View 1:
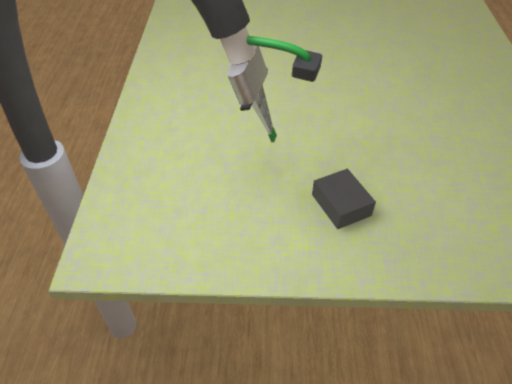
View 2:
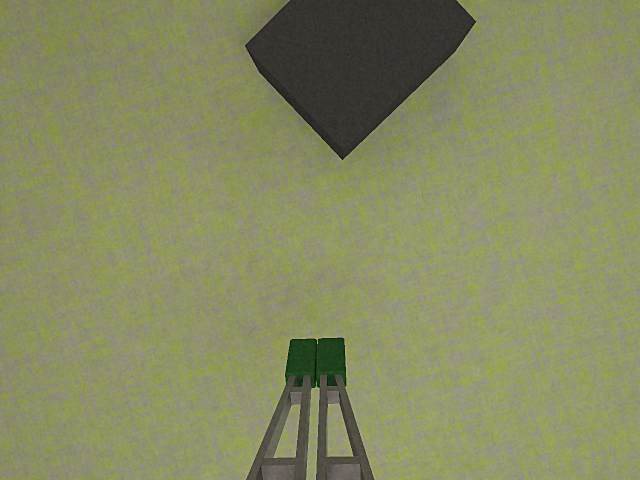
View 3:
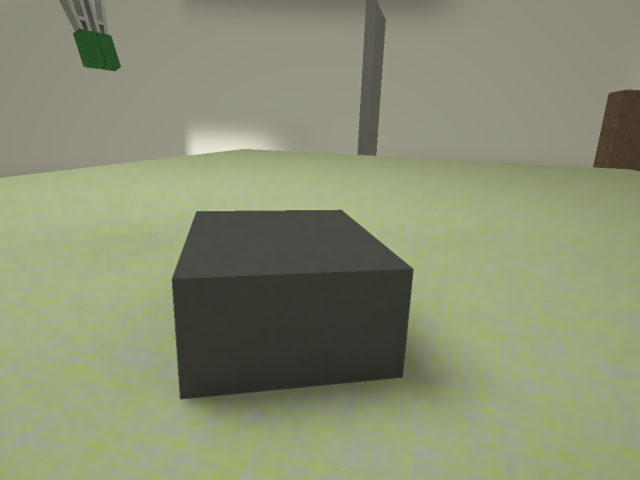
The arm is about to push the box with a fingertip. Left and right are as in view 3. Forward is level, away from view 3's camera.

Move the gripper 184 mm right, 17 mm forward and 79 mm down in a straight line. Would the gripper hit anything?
No.
